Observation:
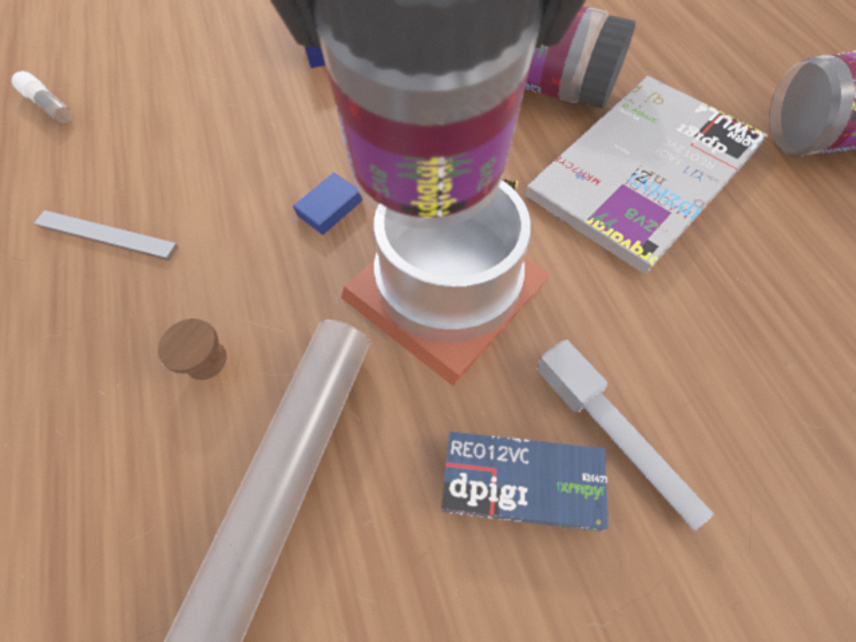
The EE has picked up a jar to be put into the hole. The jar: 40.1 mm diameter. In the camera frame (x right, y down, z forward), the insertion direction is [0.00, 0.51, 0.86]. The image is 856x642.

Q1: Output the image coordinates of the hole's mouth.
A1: (452, 220)

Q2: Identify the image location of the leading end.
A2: (428, 165)

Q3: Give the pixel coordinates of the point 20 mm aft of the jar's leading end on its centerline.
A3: (428, 111)

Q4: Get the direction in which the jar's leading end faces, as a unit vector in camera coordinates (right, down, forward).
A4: [0.00, 0.32, 0.95]

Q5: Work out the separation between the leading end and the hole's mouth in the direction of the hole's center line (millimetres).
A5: 41

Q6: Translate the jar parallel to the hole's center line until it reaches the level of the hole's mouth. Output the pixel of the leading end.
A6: (427, 259)

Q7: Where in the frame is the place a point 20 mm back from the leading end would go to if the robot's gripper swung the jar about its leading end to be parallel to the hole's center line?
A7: (428, 98)

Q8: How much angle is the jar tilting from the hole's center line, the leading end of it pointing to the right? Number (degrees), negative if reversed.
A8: 0

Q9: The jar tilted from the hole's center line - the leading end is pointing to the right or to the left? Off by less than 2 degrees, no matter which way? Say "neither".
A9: neither

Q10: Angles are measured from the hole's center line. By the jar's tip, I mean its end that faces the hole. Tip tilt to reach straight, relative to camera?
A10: 12° toward the camera.

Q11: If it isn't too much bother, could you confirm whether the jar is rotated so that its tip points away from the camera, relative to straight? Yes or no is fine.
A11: Yes

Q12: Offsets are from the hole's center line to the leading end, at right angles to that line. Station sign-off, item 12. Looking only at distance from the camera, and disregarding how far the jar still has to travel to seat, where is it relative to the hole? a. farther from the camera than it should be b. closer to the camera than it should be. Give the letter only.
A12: b

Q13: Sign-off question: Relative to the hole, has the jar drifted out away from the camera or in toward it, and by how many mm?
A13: In toward the camera, 18 mm
